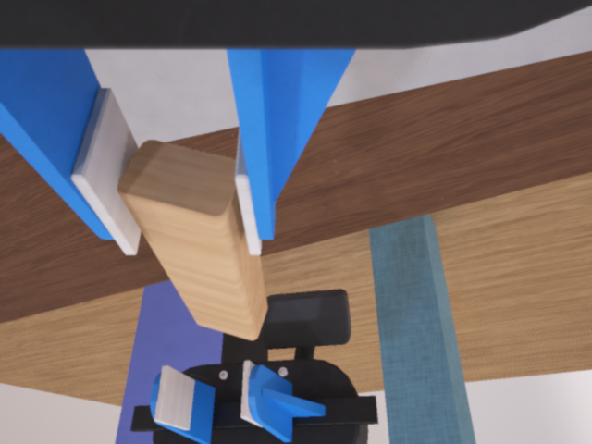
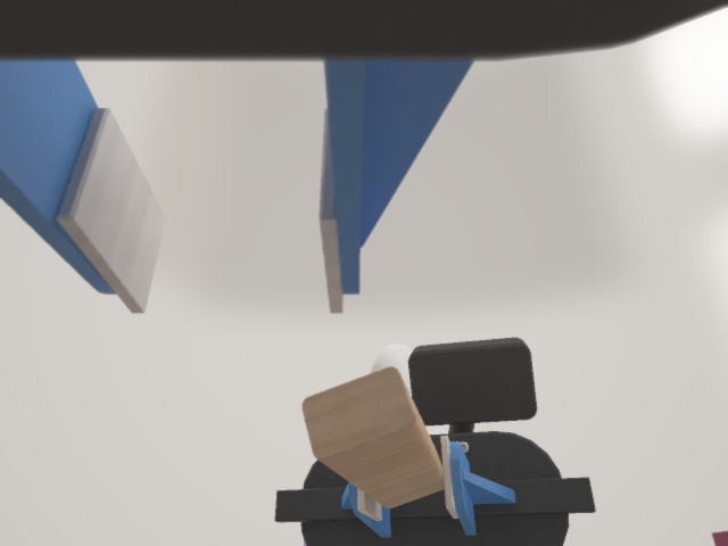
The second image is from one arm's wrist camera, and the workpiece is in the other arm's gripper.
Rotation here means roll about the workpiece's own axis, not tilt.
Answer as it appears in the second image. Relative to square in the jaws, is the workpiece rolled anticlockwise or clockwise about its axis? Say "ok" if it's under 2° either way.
anticlockwise
